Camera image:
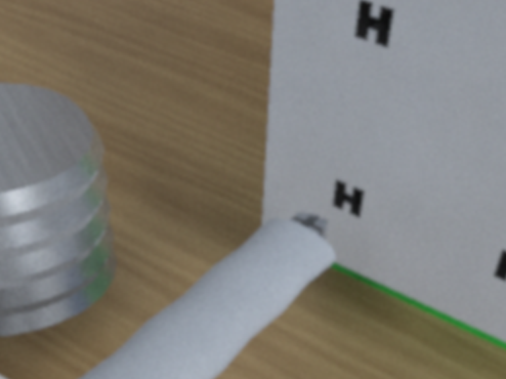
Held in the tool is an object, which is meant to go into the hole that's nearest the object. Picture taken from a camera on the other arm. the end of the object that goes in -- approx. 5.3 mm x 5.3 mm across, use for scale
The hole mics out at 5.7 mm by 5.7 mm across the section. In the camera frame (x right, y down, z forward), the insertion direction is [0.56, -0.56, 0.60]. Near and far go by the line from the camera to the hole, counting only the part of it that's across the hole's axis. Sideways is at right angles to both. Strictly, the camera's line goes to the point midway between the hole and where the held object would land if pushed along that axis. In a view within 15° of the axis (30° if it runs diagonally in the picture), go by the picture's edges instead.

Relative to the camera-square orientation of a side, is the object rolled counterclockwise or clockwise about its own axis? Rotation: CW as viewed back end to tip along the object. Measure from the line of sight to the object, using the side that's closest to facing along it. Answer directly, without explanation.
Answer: counterclockwise
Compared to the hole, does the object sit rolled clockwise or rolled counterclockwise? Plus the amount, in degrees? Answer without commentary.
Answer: 0.0°
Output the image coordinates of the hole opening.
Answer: (348, 198)
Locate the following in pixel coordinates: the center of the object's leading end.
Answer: (321, 222)
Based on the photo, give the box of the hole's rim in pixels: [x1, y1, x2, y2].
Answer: [332, 180, 364, 216]
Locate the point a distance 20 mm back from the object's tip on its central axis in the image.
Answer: (250, 285)
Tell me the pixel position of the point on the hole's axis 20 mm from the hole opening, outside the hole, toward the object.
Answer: (283, 256)
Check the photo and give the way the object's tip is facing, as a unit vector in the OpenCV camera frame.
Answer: [0.56, -0.56, 0.60]
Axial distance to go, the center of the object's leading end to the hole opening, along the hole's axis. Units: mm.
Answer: 9 mm
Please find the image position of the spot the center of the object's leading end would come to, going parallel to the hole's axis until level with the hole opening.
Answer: (347, 198)
